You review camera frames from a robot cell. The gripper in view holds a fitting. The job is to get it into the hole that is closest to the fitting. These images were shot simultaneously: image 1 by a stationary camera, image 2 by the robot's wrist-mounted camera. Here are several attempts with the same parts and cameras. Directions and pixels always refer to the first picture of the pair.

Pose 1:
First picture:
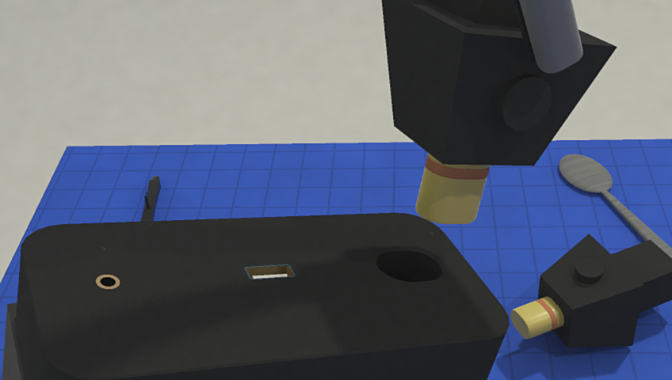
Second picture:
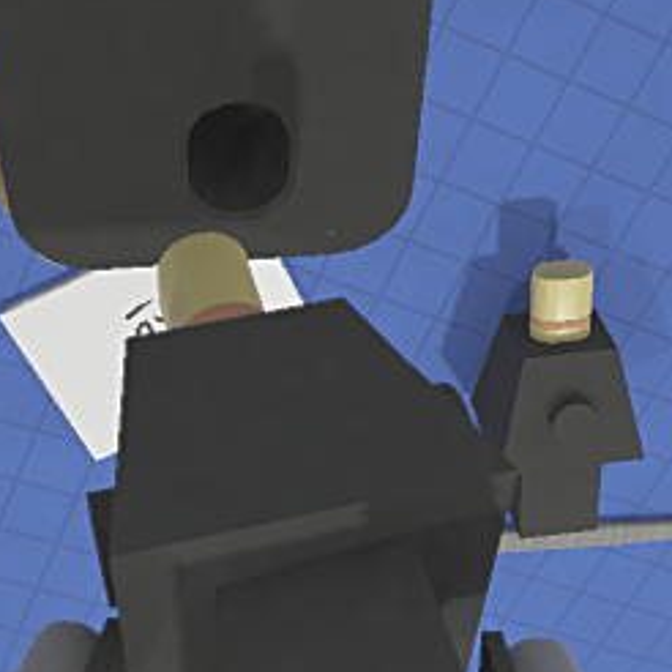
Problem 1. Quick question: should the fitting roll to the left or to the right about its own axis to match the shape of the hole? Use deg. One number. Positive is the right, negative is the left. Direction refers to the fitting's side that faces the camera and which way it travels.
0
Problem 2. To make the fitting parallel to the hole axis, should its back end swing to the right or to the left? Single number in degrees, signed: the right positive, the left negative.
4
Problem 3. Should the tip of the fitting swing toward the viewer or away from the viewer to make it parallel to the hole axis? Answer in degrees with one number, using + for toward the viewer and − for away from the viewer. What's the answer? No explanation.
-8
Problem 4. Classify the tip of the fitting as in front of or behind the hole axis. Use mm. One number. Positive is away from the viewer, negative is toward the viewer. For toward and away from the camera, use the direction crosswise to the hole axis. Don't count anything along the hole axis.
-4.9
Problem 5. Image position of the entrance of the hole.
(410, 263)
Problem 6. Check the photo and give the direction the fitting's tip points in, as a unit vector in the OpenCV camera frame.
[-0.19, 0.91, 0.36]

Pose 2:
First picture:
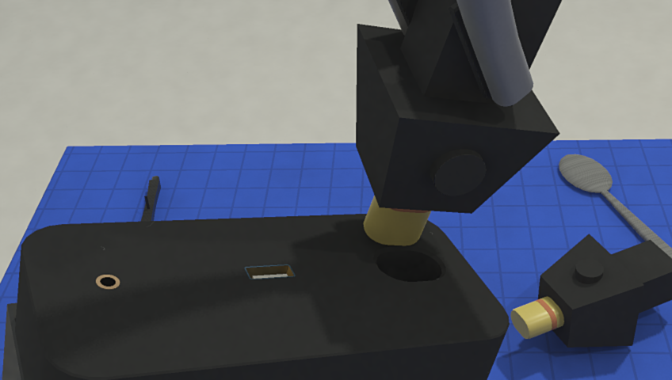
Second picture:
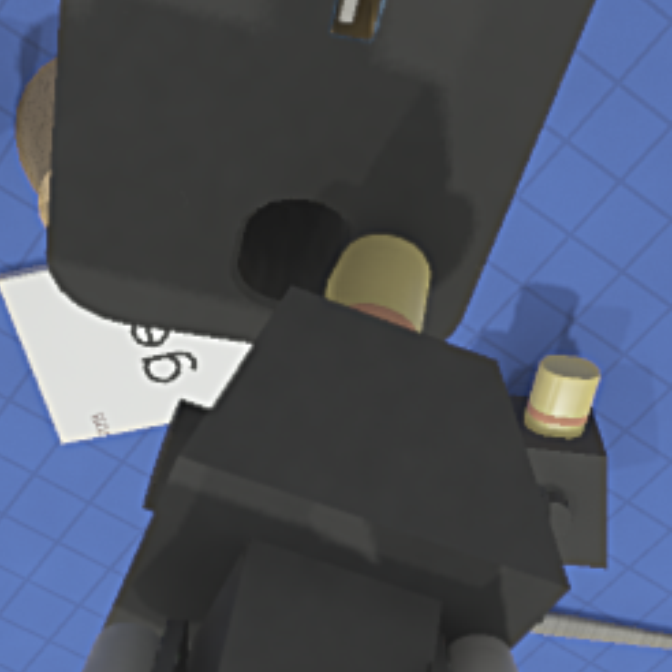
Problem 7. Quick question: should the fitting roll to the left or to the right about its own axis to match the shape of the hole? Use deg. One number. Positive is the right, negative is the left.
8
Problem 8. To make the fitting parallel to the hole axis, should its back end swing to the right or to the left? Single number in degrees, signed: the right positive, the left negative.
-5
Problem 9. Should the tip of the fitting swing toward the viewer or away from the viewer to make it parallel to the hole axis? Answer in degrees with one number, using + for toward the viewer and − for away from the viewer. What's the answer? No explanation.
6
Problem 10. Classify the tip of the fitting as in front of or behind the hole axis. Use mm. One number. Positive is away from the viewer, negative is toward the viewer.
8.2
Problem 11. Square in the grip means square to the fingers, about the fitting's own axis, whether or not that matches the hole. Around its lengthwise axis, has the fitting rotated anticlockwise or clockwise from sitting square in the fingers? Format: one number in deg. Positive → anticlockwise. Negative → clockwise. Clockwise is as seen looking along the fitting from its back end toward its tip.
-17
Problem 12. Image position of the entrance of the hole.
(410, 263)
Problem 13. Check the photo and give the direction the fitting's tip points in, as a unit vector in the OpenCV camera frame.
[-0.27, 0.76, 0.59]

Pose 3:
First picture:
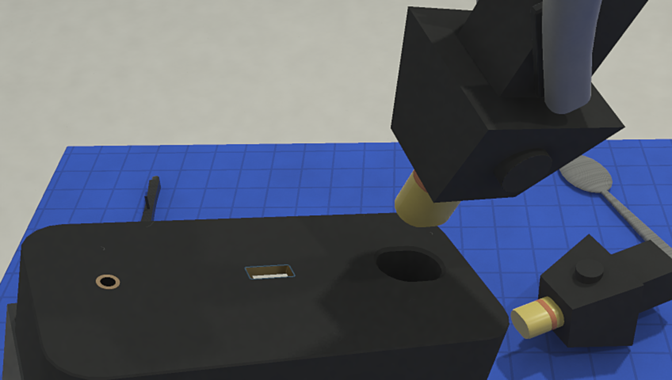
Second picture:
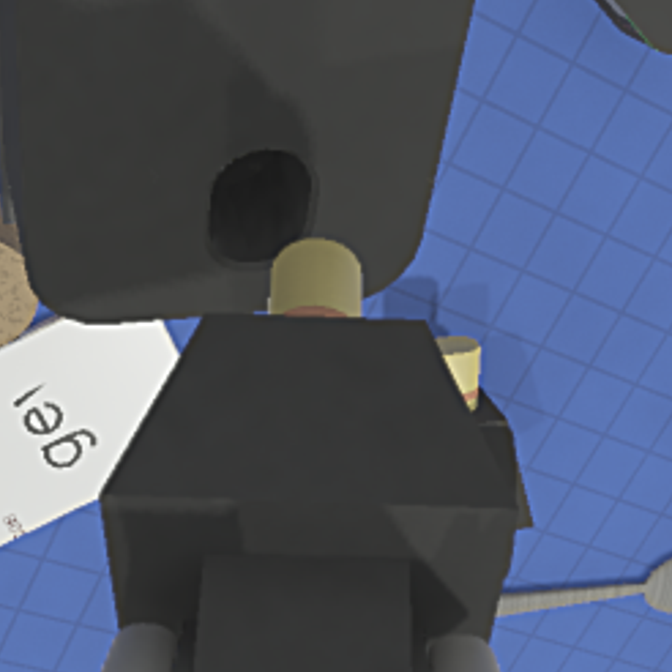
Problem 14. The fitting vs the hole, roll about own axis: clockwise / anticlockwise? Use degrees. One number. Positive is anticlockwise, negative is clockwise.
6
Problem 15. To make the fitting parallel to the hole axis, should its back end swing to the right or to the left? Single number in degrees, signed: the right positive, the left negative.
-12
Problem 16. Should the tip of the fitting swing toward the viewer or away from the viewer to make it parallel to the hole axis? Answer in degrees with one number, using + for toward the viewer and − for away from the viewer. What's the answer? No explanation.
11
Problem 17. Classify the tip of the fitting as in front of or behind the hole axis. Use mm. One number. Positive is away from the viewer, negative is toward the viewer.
3.9
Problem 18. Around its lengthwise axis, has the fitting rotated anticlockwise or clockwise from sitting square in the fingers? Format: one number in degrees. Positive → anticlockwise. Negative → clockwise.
0
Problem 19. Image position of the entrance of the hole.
(410, 263)
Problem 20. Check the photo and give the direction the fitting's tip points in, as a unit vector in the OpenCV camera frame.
[-0.37, 0.66, 0.65]

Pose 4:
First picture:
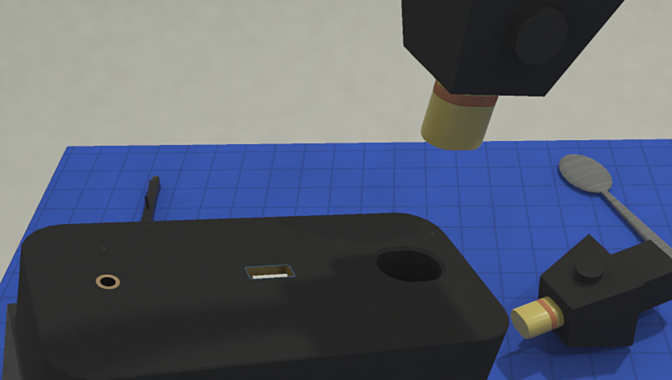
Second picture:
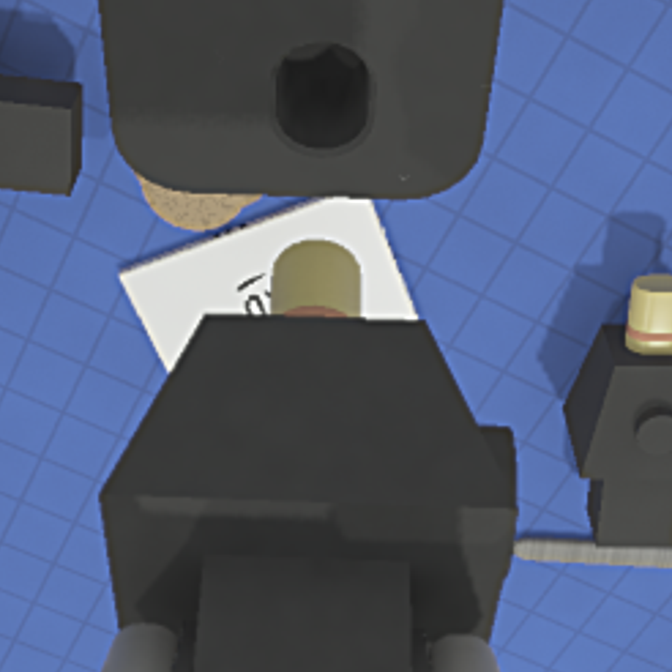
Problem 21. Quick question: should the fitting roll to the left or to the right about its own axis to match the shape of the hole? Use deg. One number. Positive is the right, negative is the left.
0
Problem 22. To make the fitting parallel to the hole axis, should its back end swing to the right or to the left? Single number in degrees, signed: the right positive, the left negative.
0
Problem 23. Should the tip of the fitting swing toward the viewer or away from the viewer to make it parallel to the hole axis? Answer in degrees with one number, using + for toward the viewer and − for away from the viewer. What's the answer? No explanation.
0
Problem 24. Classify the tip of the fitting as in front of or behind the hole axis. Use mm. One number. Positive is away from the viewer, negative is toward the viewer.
0.0
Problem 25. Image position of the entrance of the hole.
(410, 263)
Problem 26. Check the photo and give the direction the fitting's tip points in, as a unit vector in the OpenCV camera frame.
[-0.22, 0.84, 0.50]
